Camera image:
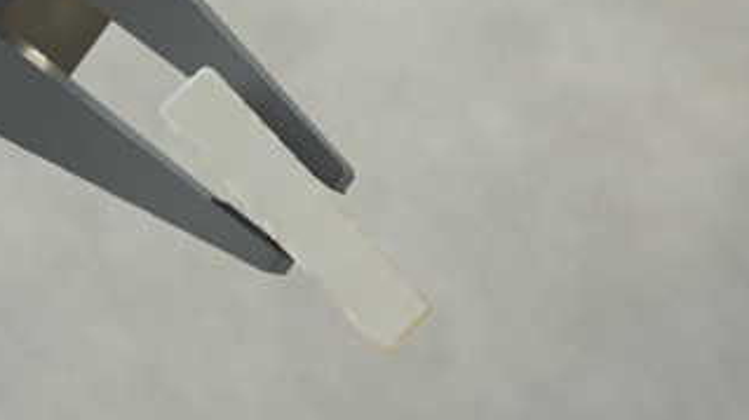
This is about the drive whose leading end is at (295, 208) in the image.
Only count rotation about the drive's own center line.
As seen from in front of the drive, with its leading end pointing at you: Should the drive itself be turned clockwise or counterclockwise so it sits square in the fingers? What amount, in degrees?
11 degrees counterclockwise

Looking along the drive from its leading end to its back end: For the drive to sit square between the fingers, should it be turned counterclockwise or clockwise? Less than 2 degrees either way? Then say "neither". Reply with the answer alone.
Counterclockwise

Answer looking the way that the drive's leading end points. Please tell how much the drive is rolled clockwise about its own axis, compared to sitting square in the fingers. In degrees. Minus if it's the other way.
-11
